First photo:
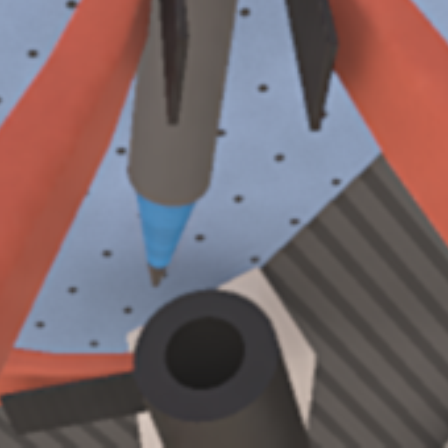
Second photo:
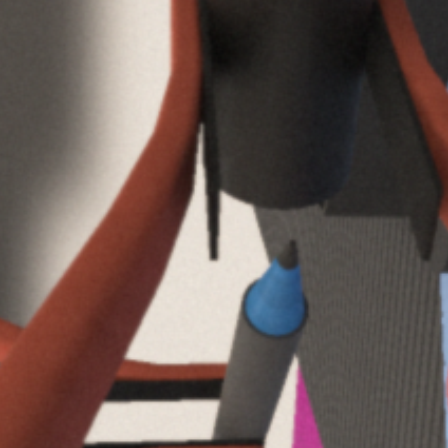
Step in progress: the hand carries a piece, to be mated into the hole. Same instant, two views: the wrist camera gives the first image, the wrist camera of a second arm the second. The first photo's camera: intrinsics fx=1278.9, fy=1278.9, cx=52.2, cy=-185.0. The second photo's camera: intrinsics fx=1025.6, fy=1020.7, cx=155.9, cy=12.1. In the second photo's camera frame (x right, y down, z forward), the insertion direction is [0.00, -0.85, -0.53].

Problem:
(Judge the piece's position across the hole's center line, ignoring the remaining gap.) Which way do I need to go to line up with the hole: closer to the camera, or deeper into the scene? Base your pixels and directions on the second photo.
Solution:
Deeper into the scene.
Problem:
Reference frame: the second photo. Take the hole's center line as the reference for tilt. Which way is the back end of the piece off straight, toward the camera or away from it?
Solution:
Away from the camera, by 18°.
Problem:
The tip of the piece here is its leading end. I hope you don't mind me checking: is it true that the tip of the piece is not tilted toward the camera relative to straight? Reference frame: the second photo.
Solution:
No
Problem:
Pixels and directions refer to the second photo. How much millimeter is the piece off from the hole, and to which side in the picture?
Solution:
3 mm to the right
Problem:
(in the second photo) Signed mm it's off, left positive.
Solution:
-3 mm
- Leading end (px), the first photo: [155, 283]
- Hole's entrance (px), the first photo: [204, 352]
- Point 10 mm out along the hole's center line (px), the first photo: [186, 302]
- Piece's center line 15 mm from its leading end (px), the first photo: [165, 202]
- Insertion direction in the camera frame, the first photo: [0.28, 0.82, 0.50]
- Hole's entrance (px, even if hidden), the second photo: [275, 158]
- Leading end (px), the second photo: [292, 242]
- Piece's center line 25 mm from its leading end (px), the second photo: [271, 320]
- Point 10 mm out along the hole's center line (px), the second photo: [271, 216]
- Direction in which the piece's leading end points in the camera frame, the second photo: [0.03, -0.64, -0.77]
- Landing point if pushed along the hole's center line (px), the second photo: [299, 176]
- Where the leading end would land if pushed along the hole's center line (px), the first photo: [176, 339]
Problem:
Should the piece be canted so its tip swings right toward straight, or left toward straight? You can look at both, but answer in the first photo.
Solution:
Right
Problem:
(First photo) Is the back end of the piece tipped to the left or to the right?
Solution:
right
